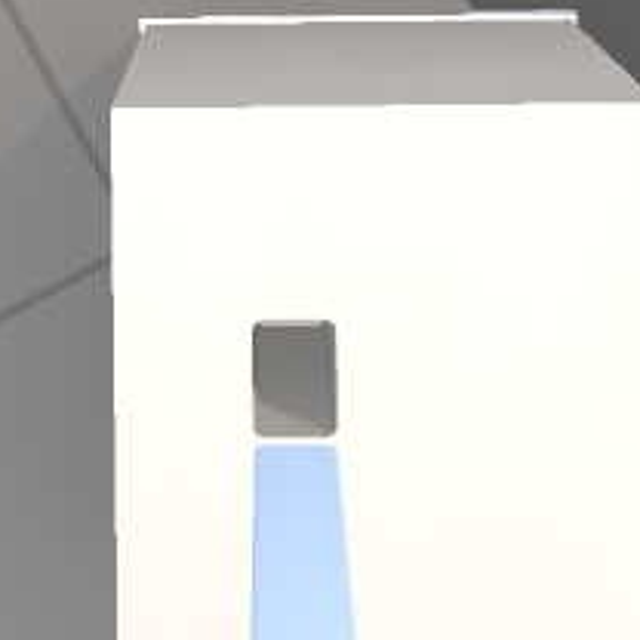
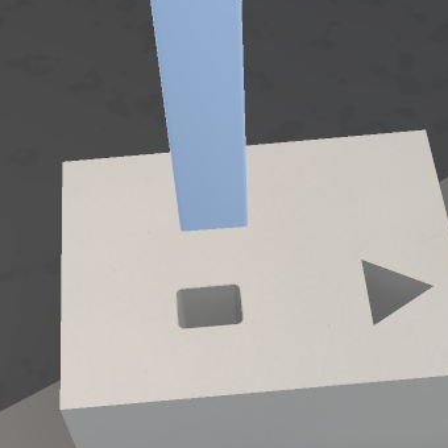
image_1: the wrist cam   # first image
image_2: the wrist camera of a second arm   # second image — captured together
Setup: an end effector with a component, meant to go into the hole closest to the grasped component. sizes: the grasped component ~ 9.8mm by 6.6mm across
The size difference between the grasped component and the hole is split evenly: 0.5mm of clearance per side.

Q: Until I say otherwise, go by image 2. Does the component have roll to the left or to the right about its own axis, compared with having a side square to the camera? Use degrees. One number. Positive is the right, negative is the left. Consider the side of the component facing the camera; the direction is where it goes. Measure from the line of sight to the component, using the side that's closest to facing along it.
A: 0
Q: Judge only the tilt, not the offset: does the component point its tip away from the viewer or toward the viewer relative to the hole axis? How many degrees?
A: 0°
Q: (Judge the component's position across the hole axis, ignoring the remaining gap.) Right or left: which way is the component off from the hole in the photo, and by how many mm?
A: Right, 1.8 mm
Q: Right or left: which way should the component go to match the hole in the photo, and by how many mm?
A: Left, 1.8 mm
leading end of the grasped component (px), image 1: [296, 506]
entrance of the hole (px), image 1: [294, 379]
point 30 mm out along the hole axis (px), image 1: [299, 493]
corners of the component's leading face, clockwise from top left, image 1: [254, 445], [338, 445], [338, 568], [254, 568]
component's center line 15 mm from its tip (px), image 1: [298, 580]
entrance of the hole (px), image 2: [209, 305]
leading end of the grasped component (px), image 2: [212, 210]
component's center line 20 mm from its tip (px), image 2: [205, 119]
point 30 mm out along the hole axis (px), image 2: [199, 201]
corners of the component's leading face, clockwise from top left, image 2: [178, 194], [244, 189], [248, 226], [180, 231]
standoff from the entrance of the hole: 27.8 mm
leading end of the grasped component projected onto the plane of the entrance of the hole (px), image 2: [220, 305]
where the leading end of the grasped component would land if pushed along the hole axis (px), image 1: [292, 399]
